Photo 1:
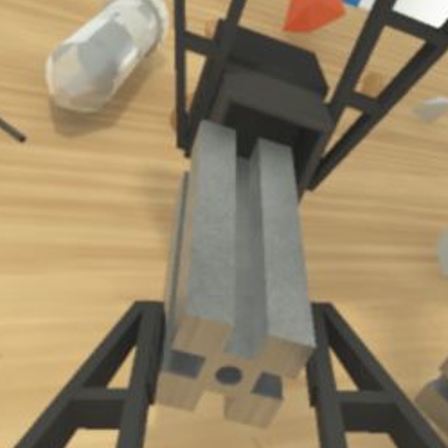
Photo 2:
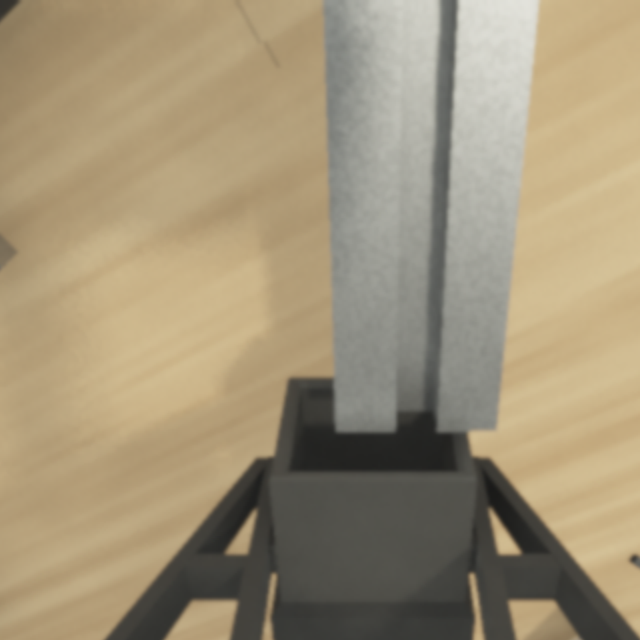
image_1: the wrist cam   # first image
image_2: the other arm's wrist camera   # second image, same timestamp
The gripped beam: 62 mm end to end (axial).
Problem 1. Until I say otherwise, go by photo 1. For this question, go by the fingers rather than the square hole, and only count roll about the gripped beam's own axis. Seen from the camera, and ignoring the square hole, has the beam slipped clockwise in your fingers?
Yes
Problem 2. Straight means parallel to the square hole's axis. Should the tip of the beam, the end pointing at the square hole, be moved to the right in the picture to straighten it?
No
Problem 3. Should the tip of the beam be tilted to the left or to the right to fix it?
The tip should be tilted to the left.
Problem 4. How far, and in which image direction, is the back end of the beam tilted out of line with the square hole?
2° to the left
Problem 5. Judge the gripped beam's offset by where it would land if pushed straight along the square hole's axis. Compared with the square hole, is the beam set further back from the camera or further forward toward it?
Further back
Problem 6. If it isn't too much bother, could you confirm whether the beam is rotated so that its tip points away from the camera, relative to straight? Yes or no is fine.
No
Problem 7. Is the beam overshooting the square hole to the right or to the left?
left
